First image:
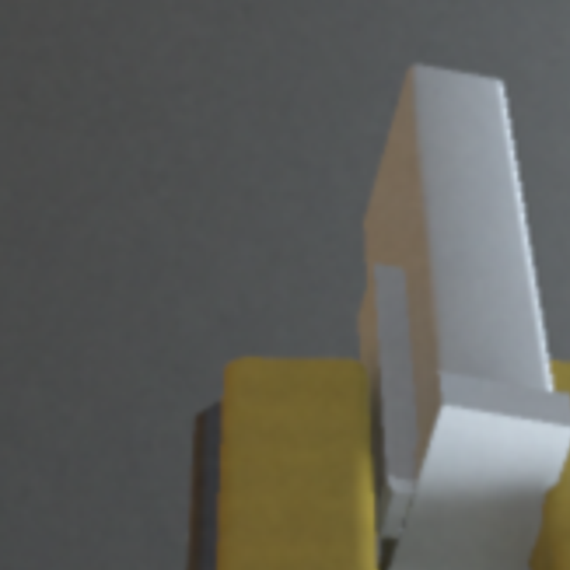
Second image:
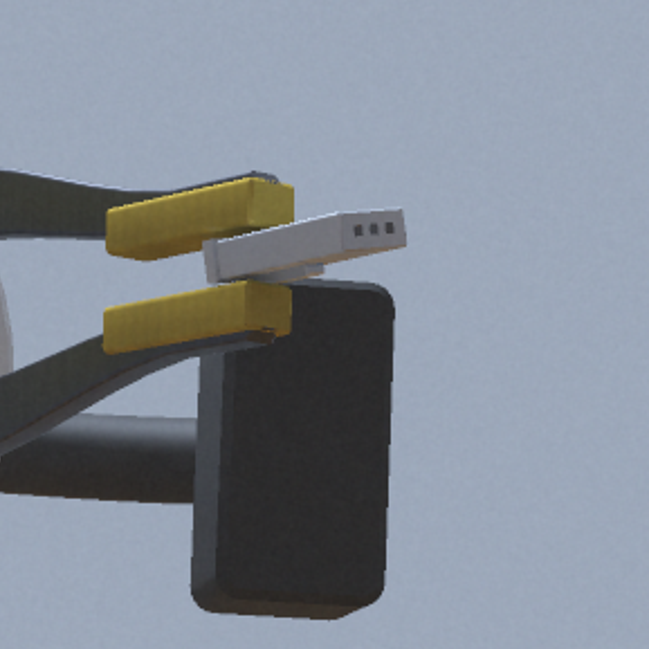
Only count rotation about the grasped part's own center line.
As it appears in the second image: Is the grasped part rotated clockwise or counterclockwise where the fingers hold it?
counterclockwise
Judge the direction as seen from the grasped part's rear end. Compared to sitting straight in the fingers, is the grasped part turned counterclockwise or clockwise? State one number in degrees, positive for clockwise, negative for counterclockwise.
12
